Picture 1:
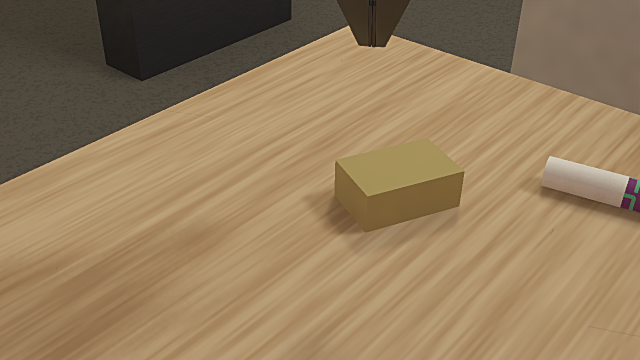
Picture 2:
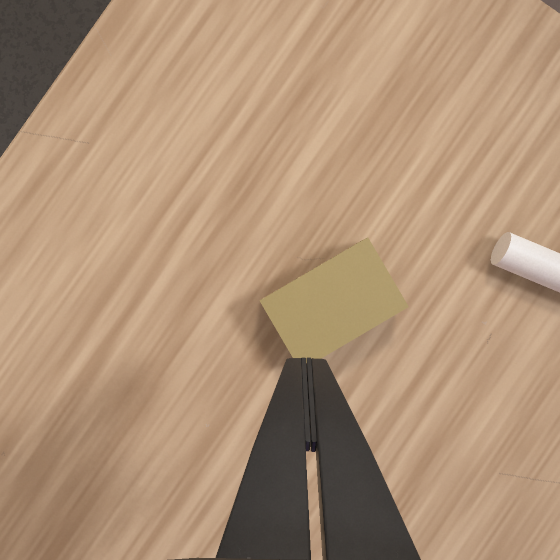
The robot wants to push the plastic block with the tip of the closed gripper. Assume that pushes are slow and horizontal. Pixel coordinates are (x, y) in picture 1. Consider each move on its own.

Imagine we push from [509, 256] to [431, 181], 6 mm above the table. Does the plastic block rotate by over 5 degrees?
Yes

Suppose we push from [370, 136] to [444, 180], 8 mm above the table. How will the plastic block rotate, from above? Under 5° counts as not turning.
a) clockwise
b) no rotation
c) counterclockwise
a

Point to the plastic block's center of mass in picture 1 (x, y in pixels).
[397, 183]
